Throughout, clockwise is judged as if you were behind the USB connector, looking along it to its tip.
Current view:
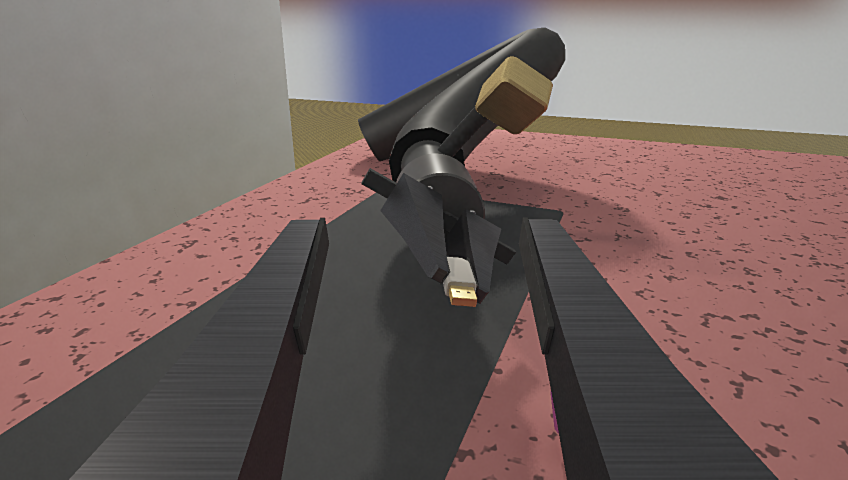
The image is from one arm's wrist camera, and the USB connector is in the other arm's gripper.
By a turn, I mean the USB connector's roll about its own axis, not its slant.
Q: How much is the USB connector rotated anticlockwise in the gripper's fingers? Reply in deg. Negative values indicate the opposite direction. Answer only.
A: -24.1
